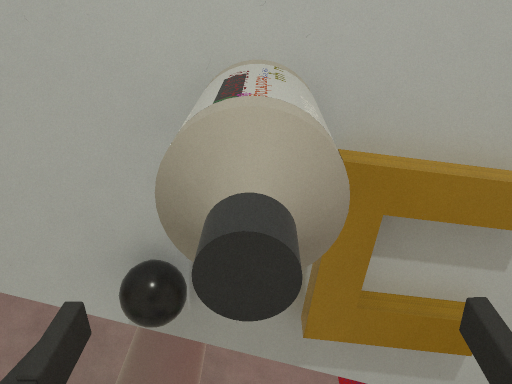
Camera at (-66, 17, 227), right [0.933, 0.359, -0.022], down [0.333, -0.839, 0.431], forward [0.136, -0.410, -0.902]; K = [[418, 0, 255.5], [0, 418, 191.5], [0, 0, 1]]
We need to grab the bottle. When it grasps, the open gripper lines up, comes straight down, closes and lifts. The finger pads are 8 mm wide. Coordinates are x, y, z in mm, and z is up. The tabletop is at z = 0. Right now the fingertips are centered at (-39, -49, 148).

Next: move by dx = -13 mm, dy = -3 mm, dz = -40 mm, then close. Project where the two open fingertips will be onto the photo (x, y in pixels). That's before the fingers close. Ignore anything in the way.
(93, 228) and (369, 223)

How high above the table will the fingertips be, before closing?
108 mm

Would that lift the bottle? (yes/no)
yes

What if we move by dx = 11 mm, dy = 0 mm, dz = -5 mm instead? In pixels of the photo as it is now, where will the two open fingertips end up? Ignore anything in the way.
(139, 316) and (492, 312)

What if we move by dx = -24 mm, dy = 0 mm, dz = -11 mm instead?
(16, 261) and (363, 256)

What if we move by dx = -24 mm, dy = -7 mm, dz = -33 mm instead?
(48, 237) and (336, 233)

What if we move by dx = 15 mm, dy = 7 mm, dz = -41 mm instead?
(184, 230) and (461, 225)
